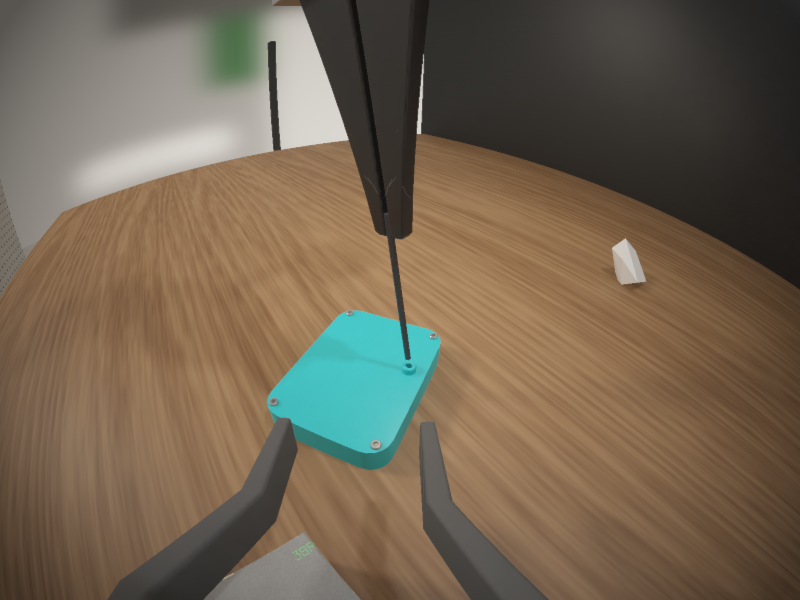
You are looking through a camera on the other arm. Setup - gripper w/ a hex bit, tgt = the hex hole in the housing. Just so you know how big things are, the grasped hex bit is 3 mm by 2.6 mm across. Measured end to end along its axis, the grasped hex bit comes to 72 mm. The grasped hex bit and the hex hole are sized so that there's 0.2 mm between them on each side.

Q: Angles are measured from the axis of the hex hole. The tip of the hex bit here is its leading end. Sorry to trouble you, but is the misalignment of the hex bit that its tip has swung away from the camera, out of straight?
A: No
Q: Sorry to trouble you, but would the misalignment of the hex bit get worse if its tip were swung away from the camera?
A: No
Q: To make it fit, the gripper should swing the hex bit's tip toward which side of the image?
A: Left
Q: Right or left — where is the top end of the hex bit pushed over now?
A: It is pushed over to the left.
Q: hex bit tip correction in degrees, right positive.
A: -9
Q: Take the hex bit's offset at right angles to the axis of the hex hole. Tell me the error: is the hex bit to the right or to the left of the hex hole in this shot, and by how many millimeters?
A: To the left, 0.8 millimeters
